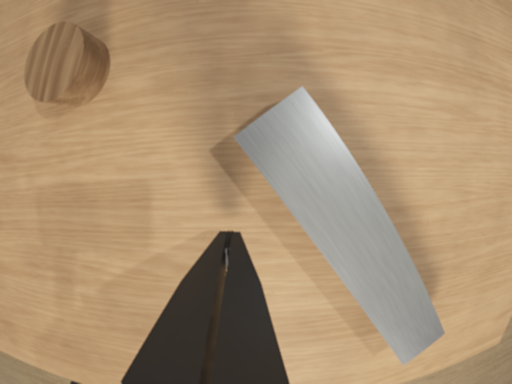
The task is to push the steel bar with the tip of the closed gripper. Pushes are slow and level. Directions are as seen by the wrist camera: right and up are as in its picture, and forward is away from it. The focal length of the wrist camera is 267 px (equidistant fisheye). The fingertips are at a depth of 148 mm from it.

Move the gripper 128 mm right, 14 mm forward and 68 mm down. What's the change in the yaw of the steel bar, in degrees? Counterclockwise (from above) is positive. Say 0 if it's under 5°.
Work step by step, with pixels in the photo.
The push goes from [230, 239] to [407, 318].
In the photo, it goes mostly right.
The center of mass is at [366, 256].
The push's line passes below the center of mass.
Pushing right, below the center of mass, turns it counterclockwise.
Answer: 13

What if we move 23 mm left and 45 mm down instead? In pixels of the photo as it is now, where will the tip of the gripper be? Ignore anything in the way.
[194, 310]

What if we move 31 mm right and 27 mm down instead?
[283, 284]
